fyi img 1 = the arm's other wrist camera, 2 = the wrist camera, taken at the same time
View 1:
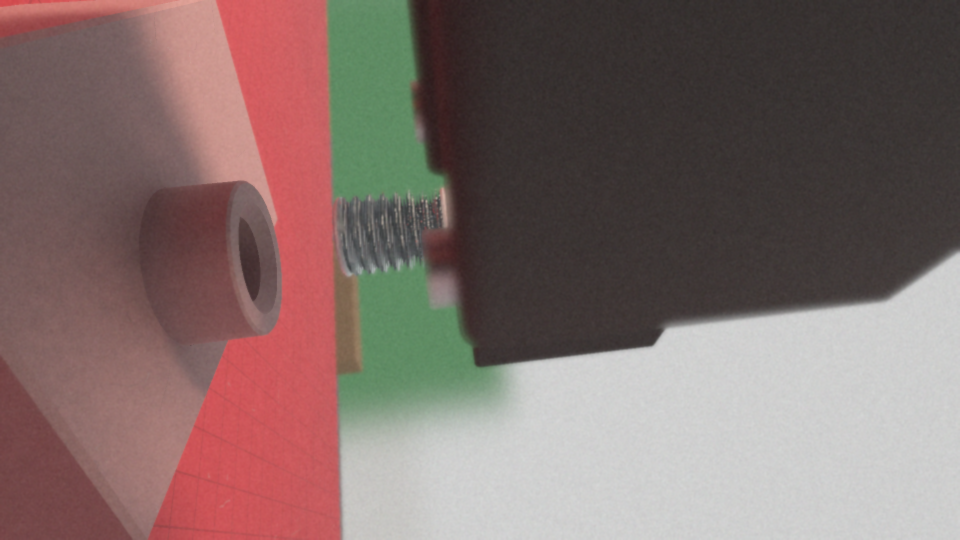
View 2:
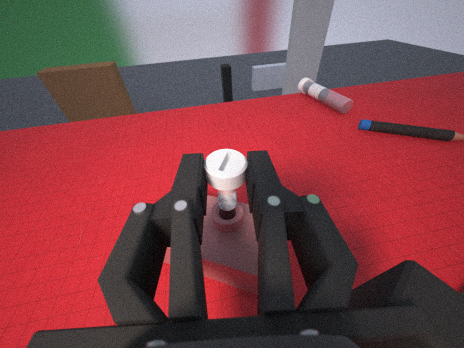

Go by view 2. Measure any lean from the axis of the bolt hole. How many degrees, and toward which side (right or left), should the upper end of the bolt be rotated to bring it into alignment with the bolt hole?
2° to the left

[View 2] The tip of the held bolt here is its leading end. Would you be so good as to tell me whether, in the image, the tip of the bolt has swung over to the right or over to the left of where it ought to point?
It has swung 2° over to the left.

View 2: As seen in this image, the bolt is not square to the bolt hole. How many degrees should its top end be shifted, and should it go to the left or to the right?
2 degrees, to the left

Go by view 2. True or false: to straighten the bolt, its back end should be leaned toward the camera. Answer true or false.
false

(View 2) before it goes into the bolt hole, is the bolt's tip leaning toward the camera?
no

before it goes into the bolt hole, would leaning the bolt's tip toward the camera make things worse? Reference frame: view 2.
no

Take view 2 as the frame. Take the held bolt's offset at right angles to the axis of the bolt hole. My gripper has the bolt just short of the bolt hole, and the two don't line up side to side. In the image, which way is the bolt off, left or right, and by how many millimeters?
Right, 0.8 mm

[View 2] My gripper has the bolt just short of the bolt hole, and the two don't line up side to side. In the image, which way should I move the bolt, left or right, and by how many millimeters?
Left, 0.8 mm

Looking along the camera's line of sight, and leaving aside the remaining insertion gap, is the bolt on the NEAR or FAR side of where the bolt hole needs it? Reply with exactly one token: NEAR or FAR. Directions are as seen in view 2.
NEAR

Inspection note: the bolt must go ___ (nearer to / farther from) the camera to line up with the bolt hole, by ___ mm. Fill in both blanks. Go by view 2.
Farther from, 3.6 mm

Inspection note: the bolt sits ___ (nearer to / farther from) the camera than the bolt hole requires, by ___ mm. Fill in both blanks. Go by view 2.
Nearer to, 3.6 mm
